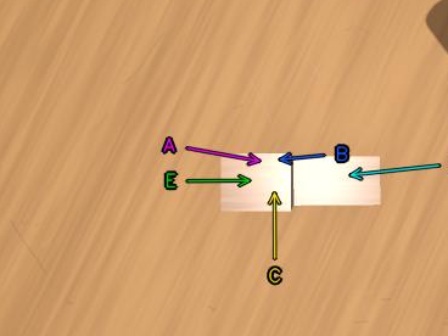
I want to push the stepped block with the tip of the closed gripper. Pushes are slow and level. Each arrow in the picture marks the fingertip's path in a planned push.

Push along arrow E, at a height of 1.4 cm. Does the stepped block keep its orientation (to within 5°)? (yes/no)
yes
